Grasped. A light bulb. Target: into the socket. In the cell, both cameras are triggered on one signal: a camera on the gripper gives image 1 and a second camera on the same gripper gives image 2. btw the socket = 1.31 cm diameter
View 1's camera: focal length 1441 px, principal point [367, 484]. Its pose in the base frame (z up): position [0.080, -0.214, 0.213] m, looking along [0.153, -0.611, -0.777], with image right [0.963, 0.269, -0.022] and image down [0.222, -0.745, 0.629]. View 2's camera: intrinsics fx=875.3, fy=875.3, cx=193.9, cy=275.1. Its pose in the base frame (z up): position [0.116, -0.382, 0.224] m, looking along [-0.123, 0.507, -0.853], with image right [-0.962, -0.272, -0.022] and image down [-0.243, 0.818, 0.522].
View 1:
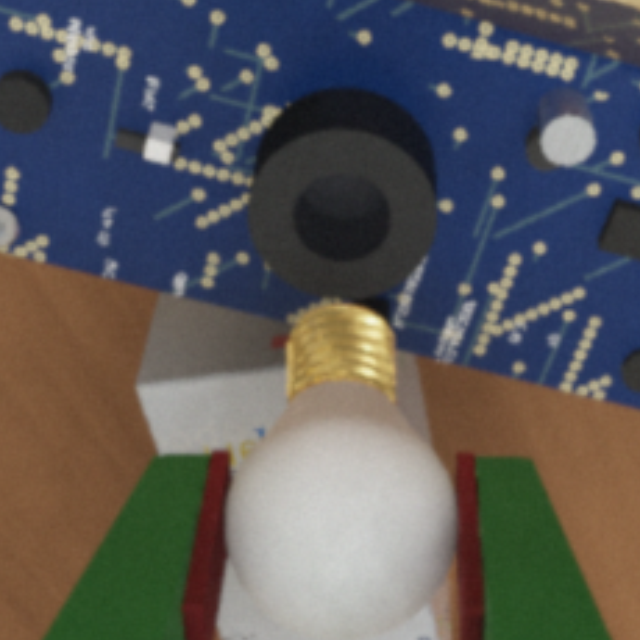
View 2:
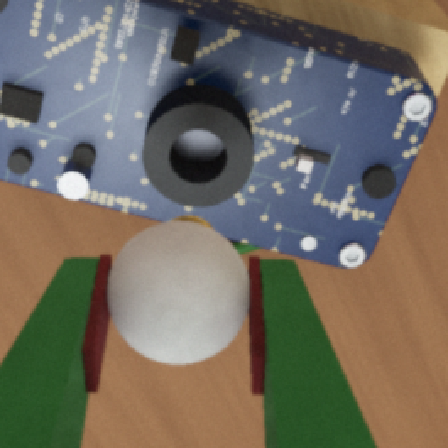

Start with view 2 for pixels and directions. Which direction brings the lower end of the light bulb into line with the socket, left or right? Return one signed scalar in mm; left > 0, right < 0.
-1.0
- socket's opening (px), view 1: [342, 218]
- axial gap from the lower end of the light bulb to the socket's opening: 33.8 mm

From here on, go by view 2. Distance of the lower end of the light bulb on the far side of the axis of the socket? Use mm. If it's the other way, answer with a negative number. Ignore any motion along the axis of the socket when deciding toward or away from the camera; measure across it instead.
3.1
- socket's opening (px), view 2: [198, 157]
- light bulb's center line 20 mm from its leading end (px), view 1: [341, 476]
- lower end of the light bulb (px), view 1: [341, 340]
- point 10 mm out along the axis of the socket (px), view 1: [339, 256]
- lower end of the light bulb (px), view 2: [188, 243]
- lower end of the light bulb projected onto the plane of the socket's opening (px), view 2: [192, 170]

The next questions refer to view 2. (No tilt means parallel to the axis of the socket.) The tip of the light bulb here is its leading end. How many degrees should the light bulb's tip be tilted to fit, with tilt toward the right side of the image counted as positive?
-3°

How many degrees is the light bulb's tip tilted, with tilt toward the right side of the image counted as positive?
3°
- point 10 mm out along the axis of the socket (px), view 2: [197, 176]
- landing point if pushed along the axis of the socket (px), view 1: [350, 197]

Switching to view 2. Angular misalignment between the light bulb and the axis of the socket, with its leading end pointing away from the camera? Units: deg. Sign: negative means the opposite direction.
11

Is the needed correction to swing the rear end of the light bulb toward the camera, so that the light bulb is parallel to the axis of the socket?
no

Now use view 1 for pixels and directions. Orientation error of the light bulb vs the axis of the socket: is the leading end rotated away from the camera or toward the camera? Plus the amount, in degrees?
11° toward

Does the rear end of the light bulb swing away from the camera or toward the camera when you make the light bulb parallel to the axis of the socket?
toward

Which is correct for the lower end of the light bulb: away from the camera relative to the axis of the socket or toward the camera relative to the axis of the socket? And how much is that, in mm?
3.2 mm toward

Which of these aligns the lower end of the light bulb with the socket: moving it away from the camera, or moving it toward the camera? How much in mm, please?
3.2 mm away
